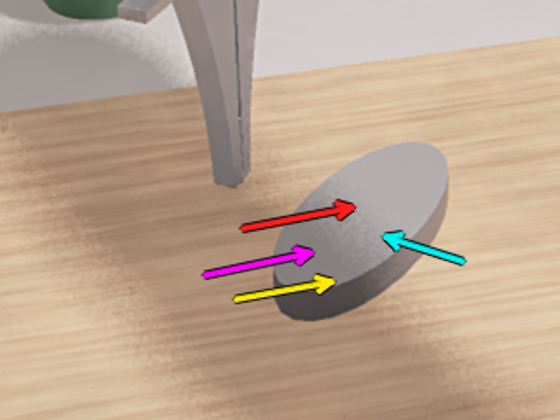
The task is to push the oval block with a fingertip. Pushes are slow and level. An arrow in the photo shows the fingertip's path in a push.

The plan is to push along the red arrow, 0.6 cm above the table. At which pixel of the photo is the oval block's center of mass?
(364, 226)

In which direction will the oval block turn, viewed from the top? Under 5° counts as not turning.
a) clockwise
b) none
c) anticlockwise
a
